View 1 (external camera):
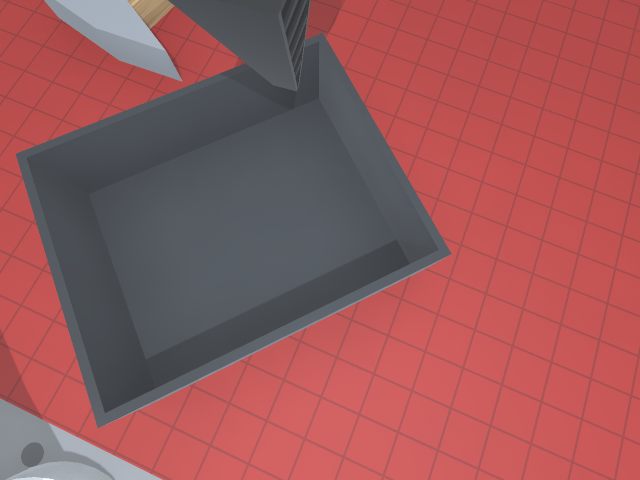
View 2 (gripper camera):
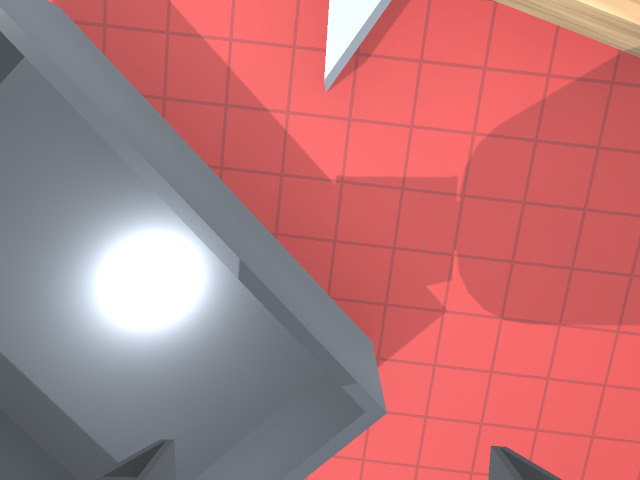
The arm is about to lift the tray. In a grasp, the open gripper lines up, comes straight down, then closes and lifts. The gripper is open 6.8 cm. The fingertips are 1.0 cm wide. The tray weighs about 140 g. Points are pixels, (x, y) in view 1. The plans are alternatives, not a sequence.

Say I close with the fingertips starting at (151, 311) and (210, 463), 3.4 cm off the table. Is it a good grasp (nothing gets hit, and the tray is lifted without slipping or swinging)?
Yes.

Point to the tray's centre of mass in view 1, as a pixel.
(241, 222)

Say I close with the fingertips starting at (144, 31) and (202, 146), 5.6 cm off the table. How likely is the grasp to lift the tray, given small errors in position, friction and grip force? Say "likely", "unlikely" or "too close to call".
unlikely

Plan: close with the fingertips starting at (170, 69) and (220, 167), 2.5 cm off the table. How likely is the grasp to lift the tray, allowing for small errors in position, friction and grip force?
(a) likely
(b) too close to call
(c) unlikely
a

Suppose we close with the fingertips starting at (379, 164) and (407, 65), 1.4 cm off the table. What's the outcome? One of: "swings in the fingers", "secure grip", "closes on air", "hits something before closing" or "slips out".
hits something before closing
